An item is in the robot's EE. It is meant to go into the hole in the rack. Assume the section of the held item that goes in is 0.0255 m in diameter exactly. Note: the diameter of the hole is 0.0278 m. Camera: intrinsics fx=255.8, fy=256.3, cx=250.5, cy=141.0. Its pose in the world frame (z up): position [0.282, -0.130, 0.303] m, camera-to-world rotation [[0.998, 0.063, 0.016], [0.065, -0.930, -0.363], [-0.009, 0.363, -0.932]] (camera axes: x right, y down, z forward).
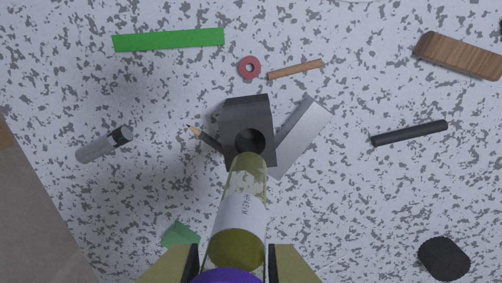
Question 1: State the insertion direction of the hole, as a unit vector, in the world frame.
[0.00, 0.00, -1.00]
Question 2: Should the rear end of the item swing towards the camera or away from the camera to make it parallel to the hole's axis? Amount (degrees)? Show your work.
If it were straight, the item would be seen about 27° from end-on
It's seen about 27° from end-on
Its rear end leans 27 - 27 = 0°
Answer: 0°
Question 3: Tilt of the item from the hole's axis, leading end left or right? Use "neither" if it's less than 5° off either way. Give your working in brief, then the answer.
Leading end at (248, 167)
50 mm back along its center line: (242, 209)
If it were straight, that would be at (247, 209)
The difference has a component of 4.9 px left
At about 1.85 px/mm, that's 4.9 / 1.85 = 2.6 mm
Its rear end leans asin(2.6 / 50) = 3° that way, so its leading end points right
Answer: neither
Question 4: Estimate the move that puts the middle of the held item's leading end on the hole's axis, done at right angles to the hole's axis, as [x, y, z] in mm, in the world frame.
[0.2, 0.9, 0.0]
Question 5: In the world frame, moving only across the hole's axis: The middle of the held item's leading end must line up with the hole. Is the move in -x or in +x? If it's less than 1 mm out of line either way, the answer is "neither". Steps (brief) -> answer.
Move right ≈ 0.3 mm, along [1.00, 0.03, 0.00]
Move away from the camera ≈ -0.9 mm, along [0.03, -1.00, 0.00]
x: 0.3 × 1.0 + -0.9 × 0.03 = 0.3 mm
Answer: neither
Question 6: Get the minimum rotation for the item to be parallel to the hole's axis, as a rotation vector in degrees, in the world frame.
[0, 3, 0]
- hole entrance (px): (250, 143)
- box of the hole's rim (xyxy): [234, 128, 265, 157]
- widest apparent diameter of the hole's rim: 31 px
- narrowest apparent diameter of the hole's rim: 29 px
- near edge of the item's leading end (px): (249, 152)
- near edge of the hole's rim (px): (250, 128)
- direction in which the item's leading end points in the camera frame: [0.06, -0.36, 0.93]
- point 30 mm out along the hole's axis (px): (249, 157)
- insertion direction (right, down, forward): [0.01, -0.36, 0.93]
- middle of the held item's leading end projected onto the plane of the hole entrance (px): (249, 144)
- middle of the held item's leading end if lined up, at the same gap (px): (249, 166)
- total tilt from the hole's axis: 3°
